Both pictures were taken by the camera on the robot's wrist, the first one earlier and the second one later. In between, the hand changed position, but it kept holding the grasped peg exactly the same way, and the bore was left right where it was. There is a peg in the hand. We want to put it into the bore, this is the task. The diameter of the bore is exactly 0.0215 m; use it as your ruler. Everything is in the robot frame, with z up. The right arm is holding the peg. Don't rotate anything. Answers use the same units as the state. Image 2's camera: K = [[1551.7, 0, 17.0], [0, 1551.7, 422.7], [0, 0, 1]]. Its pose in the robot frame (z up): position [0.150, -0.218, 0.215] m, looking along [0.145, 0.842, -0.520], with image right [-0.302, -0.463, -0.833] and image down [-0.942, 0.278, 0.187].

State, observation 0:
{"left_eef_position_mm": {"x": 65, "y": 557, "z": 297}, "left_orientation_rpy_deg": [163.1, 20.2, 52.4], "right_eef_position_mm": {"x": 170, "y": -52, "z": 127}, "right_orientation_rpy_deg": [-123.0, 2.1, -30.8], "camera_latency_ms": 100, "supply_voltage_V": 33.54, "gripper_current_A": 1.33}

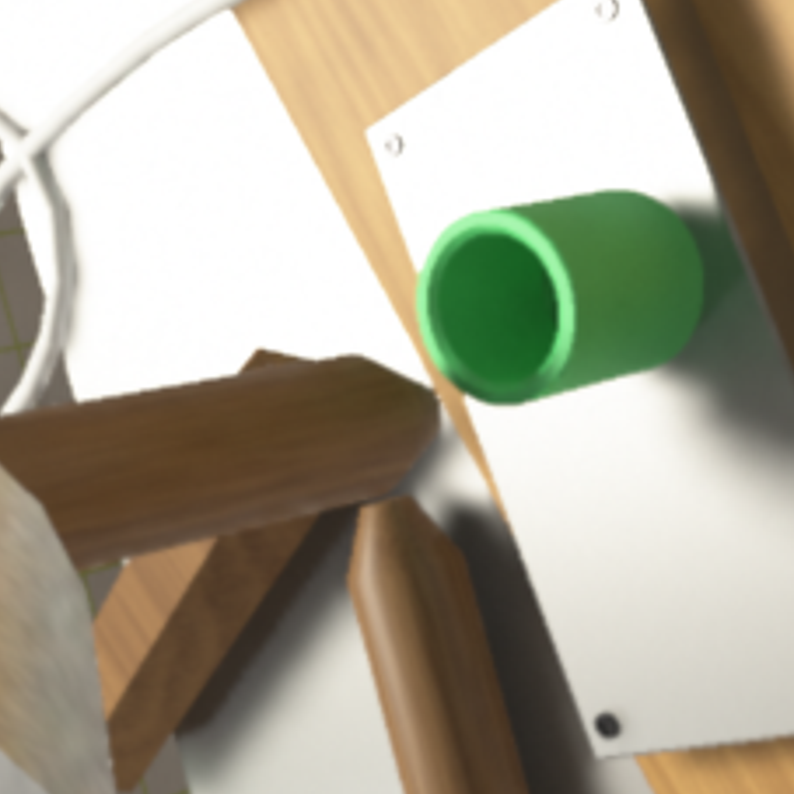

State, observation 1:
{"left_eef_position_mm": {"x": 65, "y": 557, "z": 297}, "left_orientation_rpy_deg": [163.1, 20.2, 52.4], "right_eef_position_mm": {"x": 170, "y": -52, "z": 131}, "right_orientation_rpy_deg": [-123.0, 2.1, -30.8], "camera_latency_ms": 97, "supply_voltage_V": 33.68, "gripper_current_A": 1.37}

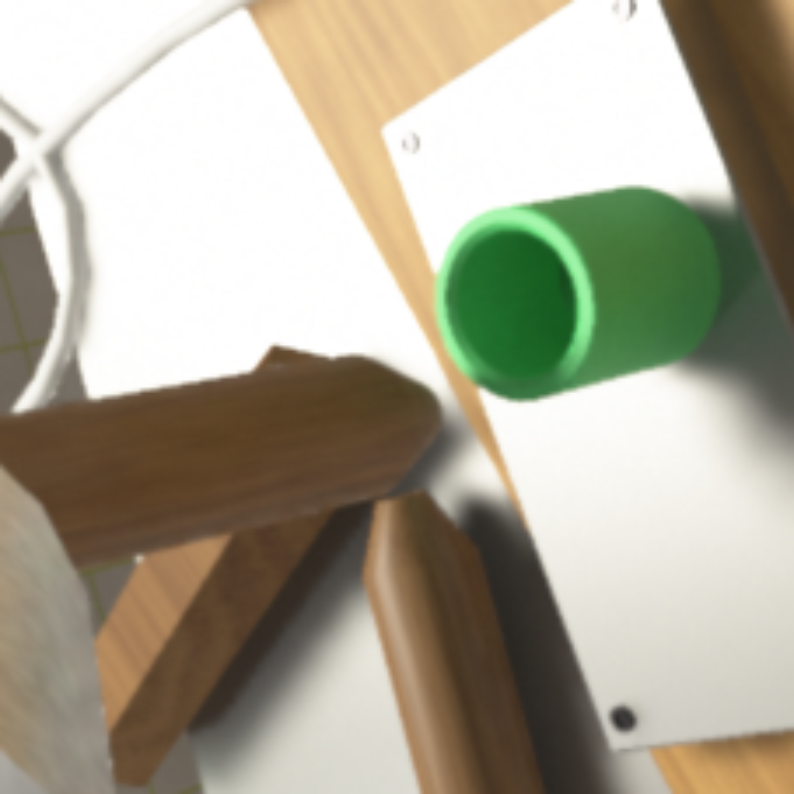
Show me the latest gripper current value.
1.37 A

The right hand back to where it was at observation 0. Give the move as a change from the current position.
{"x": 0, "y": 0, "z": -4}
